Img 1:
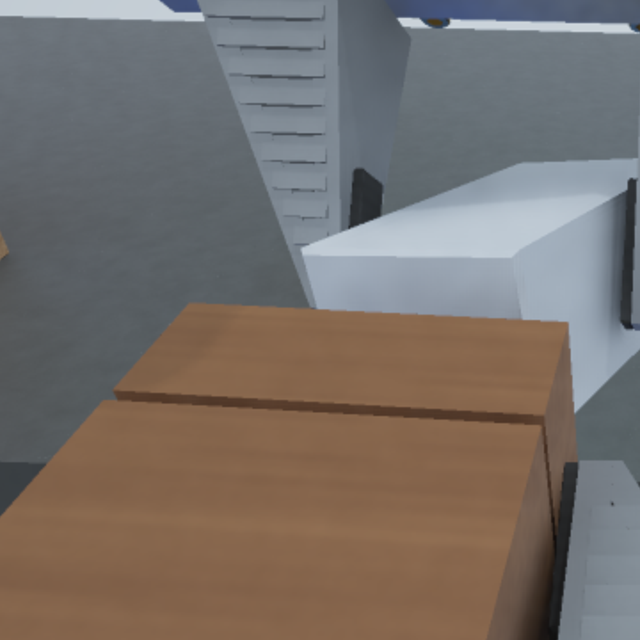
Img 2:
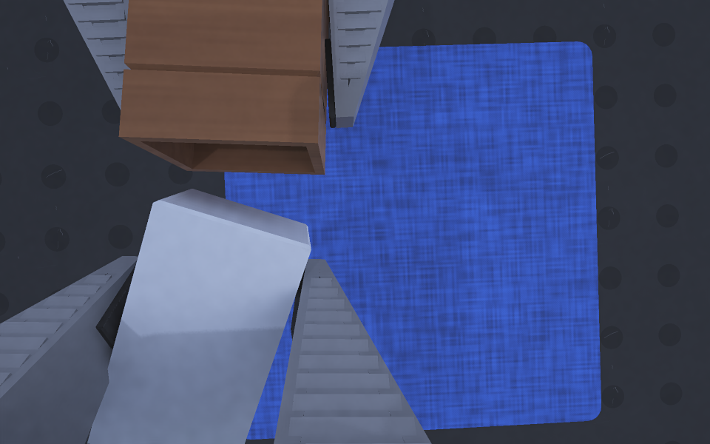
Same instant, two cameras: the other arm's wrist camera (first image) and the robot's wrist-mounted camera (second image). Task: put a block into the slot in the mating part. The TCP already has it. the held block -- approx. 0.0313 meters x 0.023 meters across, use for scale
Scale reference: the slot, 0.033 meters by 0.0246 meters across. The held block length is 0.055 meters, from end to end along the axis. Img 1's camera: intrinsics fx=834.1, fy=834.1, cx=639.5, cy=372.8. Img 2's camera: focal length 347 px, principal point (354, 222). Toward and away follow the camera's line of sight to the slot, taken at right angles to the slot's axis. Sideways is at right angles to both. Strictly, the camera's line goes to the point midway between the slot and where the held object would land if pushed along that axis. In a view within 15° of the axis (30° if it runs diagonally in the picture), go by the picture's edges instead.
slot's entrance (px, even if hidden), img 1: (403, 423)
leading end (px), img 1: (420, 342)
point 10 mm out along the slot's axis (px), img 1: (428, 366)
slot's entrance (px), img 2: (241, 159)
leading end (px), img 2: (245, 214)
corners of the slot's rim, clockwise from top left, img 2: (139, 141), (306, 146), (315, 172), (192, 169)
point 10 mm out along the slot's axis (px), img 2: (239, 201)
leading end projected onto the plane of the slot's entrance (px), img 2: (247, 158)
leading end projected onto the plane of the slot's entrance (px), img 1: (385, 415)
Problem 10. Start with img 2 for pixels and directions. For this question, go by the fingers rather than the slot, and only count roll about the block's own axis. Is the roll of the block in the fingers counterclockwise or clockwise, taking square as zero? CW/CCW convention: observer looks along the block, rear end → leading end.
clockwise
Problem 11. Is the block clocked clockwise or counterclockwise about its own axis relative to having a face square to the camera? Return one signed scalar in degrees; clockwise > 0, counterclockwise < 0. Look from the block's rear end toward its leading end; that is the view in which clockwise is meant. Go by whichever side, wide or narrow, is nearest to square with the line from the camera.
-4.7
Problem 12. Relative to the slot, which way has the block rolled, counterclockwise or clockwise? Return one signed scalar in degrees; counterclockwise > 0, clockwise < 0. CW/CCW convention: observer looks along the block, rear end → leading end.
-9.8
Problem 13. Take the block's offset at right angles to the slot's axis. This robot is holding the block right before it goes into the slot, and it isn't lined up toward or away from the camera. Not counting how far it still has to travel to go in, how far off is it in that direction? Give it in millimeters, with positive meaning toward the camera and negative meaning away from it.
+1.5 mm
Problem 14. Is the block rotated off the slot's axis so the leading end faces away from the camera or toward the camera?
toward
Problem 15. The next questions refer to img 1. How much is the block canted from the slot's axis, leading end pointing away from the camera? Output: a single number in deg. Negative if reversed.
-2.9
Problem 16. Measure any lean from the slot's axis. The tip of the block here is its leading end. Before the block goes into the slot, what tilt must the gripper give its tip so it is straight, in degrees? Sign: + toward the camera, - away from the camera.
-2.9°
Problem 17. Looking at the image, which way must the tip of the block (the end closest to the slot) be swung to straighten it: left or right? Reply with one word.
right
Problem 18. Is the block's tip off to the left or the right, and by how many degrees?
The left, 21.8°
